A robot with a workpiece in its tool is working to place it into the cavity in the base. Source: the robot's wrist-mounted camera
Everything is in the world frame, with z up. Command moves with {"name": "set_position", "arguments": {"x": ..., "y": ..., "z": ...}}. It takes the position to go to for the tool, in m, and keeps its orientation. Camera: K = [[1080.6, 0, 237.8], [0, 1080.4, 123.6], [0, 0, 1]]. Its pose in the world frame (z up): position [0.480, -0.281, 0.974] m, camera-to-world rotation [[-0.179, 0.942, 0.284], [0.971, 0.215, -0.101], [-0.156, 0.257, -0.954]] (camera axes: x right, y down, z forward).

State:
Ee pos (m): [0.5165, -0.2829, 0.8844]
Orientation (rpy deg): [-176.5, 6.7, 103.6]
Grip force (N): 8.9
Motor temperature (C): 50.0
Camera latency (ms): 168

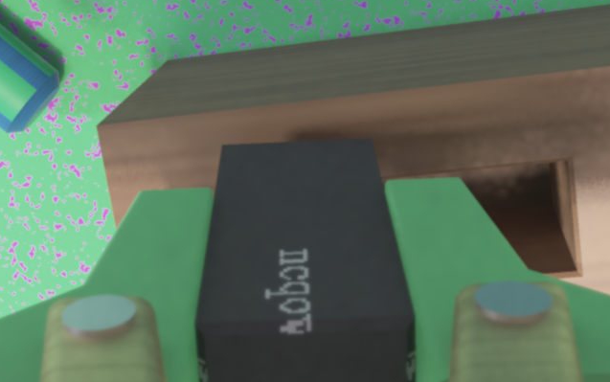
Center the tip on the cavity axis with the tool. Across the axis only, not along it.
{"name": "set_position", "arguments": {"x": 0.5194, "y": -0.2647, "z": 0.8844}}
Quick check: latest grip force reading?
8.9 N
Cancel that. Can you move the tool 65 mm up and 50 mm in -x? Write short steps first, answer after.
Now at [0.5165, -0.2829, 0.8844]
Move by [-0.0500, 0.0000, 0.0650]
x: 0.5165 - 0.0500 = 0.4665
y: -0.2829 + 0.0000 = -0.2829
z: 0.8844 + 0.0650 = 0.9494
Final answer: {"name": "set_position", "arguments": {"x": 0.4665, "y": -0.2829, "z": 0.9494}}
